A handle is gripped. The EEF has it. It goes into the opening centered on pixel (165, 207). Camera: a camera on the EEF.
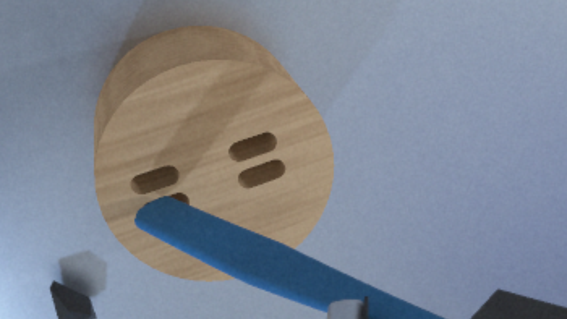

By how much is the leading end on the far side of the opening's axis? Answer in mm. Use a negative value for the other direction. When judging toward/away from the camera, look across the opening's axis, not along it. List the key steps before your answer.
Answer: Leading end at (148, 209), opening at (165, 207)
Gap along the axis ≈ 3.7 mm
Pushed straight in, it lands at (147, 204)
Its miss has a component of 5.9 px to the near side
Scale that way ≈ 2.8 px/mm
Offset = 5.9 / 2.8 = 2.1 mm
=> -2.1
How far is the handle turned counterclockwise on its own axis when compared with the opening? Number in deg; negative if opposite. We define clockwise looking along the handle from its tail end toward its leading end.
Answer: 3
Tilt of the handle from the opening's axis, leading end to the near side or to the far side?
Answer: far side
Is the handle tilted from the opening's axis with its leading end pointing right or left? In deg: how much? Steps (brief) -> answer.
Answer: Leading end at (148, 209)
50 mm back along its center line: (240, 252)
If it were straight, that would be at (164, 295)
The difference has a component of 83.8 px right
At about 3.81 px/mm, that's 83.8 / 3.81 = 22.0 mm
Its tail end leans asin(22.0 / 50) = 26° that way, so its leading end points left
=> left, 26°
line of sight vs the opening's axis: 27°
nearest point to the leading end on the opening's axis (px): (166, 212)
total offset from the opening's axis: 6.0 mm
